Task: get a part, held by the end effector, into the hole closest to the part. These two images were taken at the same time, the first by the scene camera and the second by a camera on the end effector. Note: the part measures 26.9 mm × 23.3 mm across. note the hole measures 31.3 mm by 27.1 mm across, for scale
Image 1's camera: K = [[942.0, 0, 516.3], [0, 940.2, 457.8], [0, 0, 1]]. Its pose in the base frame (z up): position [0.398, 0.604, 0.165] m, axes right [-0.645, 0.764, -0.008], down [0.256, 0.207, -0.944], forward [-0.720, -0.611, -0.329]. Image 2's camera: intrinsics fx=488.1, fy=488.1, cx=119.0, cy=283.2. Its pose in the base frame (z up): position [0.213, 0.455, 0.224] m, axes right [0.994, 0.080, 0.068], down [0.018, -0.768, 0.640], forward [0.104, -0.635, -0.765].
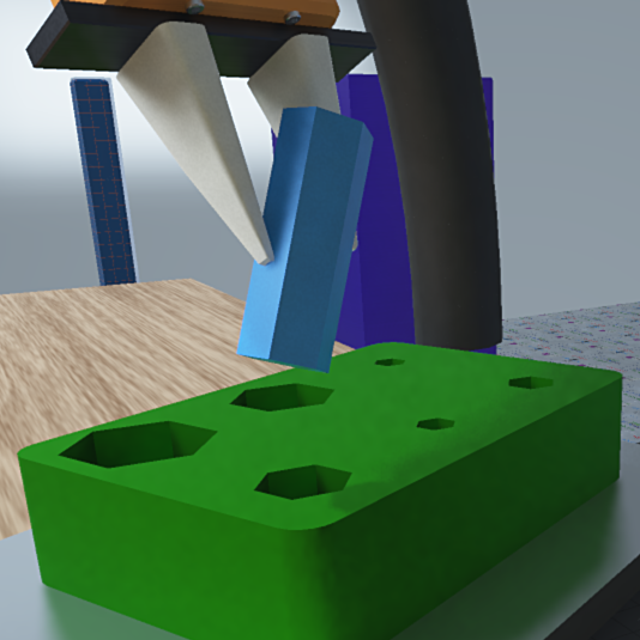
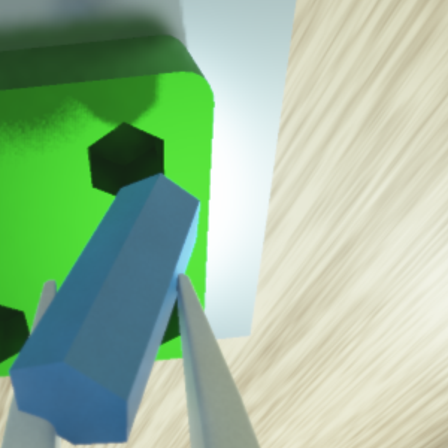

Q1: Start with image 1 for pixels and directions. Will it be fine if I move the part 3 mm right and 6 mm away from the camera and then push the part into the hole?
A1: No. Swing the part's rear end 15.4° left and 15.1° toward the camera, pivoting on its tip. Turn it 4.1° counterclockwise, as seen from its rear end. Then make that move, and slide it straight in.
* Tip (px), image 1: [283, 363]
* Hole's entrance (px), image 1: [304, 481]
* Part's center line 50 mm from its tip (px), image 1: [315, 193]
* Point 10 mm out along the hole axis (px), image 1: [301, 450]
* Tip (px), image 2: [158, 214]
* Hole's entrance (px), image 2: [126, 164]
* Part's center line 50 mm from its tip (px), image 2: [103, 332]
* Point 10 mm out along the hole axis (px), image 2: [129, 177]
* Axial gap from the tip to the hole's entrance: 39 mm
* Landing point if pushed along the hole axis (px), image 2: [144, 156]
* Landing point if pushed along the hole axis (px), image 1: [295, 489]

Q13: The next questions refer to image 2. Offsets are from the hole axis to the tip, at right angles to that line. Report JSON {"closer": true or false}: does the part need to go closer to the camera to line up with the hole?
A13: {"closer": false}

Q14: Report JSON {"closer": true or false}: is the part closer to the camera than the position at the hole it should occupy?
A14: {"closer": true}
